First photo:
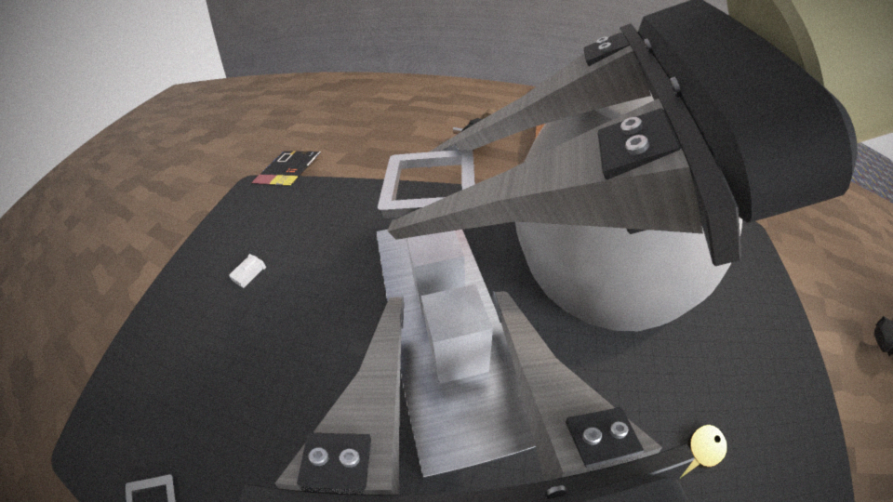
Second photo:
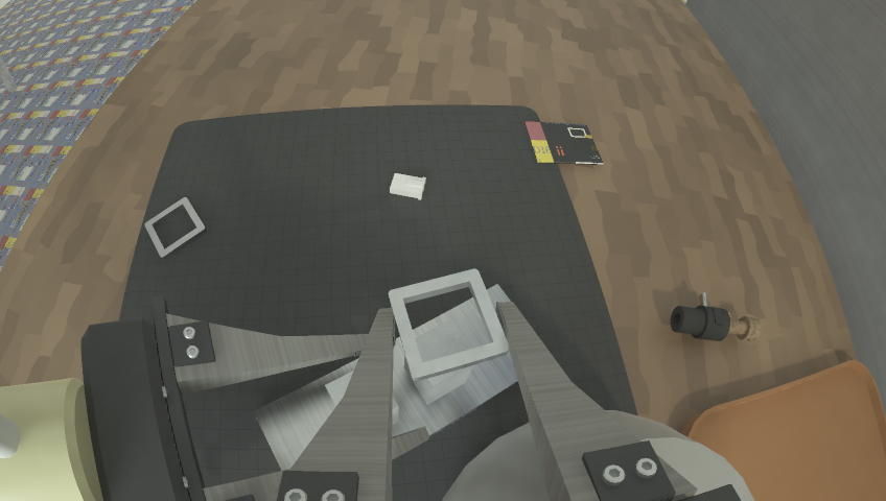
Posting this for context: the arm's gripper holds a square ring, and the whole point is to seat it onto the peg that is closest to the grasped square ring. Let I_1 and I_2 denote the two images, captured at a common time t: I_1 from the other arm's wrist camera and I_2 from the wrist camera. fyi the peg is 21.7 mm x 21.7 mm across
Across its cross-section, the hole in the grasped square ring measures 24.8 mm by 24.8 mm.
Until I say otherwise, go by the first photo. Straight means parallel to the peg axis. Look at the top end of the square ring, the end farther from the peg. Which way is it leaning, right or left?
Left
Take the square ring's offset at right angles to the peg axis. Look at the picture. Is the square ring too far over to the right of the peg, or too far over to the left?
right
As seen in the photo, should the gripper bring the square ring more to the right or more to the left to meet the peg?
It should bring it more to the left.
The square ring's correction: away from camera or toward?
Away from the camera.
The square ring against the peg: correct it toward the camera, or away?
away
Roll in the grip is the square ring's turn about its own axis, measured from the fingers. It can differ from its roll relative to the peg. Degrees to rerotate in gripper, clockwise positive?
+13°
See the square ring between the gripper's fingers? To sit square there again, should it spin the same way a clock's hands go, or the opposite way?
It should spin the same way as a clock's hands, by 13°.
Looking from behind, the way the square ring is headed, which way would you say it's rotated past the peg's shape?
Clockwise.
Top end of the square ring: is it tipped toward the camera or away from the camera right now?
toward
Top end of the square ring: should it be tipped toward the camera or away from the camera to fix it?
away
